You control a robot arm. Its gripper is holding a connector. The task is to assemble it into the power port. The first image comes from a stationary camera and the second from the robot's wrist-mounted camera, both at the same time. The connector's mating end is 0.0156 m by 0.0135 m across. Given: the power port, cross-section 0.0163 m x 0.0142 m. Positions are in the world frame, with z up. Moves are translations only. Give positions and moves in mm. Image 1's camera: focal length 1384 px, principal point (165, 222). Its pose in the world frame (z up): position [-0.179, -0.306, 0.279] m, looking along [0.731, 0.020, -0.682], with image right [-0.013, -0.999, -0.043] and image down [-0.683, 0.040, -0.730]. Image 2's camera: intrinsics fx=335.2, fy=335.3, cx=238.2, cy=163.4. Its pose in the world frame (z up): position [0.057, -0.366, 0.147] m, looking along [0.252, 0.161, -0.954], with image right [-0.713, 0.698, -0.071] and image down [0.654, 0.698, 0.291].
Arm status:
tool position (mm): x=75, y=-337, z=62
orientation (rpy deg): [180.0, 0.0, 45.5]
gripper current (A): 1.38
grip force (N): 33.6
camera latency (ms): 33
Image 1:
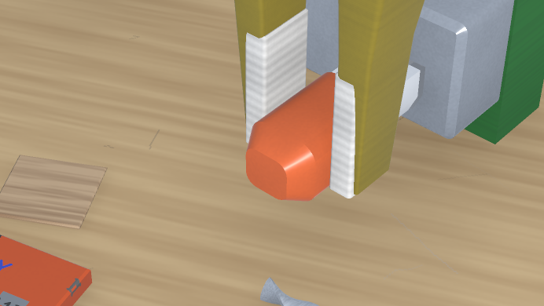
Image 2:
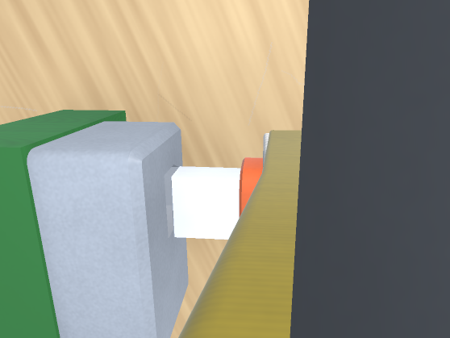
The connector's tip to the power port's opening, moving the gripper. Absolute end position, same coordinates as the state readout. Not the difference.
x=76, y=-338, z=62

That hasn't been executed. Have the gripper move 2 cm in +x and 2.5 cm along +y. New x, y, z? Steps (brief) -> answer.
Now at x=75, y=-337, z=62
Move by x=20, y=25, z=0
x: 75 + 20 = 95
y: -337 + 25 = -312
z: 62 + 0 = 62
Answer: x=95, y=-312, z=62
